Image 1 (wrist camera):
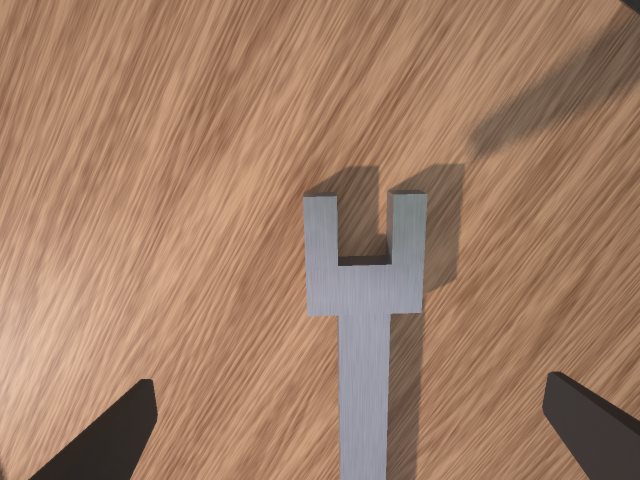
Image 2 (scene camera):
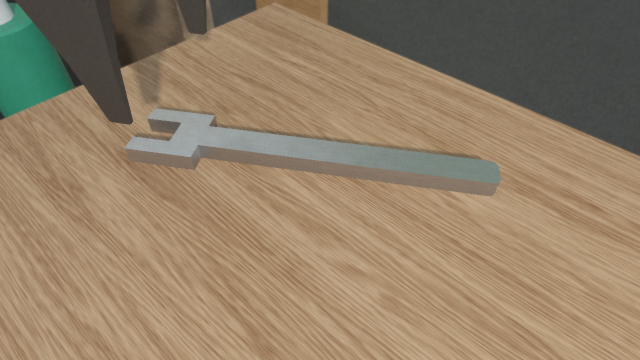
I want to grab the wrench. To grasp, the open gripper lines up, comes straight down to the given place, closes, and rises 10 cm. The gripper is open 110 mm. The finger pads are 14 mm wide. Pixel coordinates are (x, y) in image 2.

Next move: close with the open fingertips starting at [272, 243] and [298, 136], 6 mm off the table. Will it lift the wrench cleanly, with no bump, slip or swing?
Yes.
